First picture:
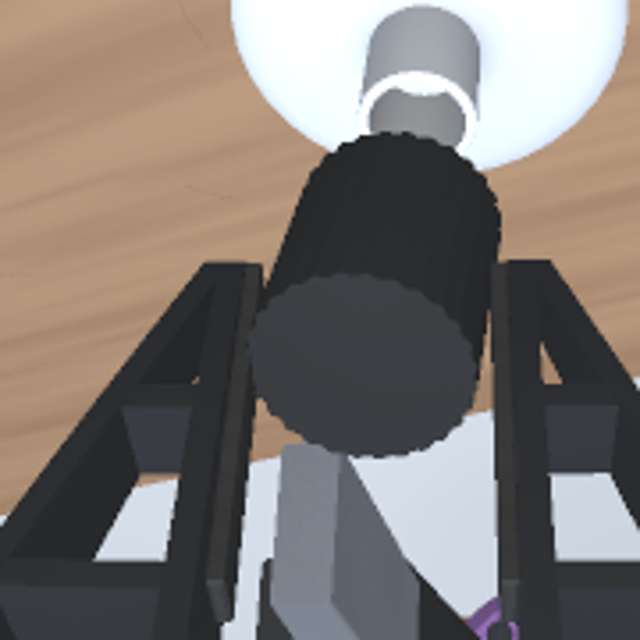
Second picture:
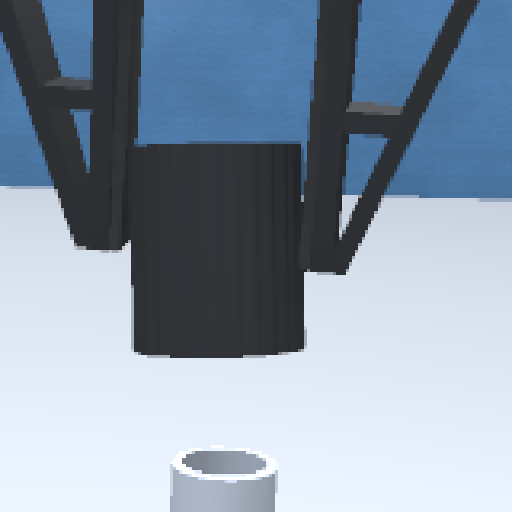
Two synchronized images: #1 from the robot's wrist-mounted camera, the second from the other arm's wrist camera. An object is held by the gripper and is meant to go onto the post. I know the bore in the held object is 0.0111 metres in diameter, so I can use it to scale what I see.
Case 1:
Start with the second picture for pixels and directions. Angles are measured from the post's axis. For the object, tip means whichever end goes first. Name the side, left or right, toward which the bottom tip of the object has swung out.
right
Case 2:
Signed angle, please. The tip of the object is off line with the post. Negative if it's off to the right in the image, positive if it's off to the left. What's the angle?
-3°
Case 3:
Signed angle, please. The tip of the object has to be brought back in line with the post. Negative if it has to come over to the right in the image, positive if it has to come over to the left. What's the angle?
3°
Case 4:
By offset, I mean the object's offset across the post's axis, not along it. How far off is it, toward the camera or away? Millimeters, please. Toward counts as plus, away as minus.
+1.3 mm
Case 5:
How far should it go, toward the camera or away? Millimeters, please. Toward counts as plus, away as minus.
-1.3 mm
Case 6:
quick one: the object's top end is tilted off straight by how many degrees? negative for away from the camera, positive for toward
-7°
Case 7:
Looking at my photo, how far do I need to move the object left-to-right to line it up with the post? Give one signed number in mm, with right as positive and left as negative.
+0.9 mm
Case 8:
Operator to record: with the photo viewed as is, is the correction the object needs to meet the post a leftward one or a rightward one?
Rightward
